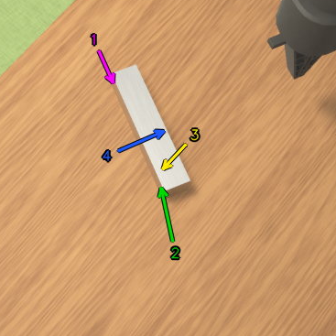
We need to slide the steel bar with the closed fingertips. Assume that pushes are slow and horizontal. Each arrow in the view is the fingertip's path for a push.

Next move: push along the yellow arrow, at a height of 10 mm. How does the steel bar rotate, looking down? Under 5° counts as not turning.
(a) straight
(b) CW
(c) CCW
b
